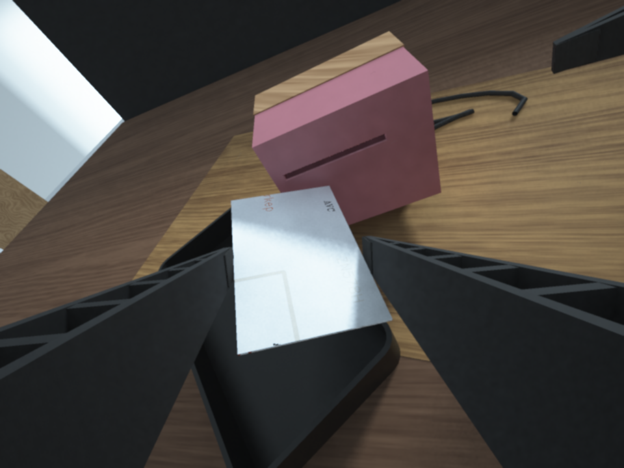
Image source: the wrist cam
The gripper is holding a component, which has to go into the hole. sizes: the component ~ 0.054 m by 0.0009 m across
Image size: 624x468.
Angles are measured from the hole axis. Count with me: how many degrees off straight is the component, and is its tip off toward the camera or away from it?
2 degrees, away from the camera.
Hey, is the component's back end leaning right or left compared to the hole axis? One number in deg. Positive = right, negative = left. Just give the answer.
8
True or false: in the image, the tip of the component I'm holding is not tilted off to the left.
False
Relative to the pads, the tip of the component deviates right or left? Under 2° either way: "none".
left
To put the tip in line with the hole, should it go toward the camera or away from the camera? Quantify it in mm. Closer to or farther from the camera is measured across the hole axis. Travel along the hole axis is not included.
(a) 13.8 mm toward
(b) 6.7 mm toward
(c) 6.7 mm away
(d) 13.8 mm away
a
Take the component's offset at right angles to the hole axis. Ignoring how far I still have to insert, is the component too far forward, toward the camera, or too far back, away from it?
It's too far back.
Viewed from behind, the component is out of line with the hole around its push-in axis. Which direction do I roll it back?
Counterclockwise
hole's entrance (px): (333, 158)
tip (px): (281, 193)
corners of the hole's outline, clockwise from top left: (283, 175), (384, 134), (386, 139), (286, 179)
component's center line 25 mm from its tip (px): (288, 222)
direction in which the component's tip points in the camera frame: [-0.22, -0.67, 0.71]
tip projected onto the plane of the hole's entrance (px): (281, 187)
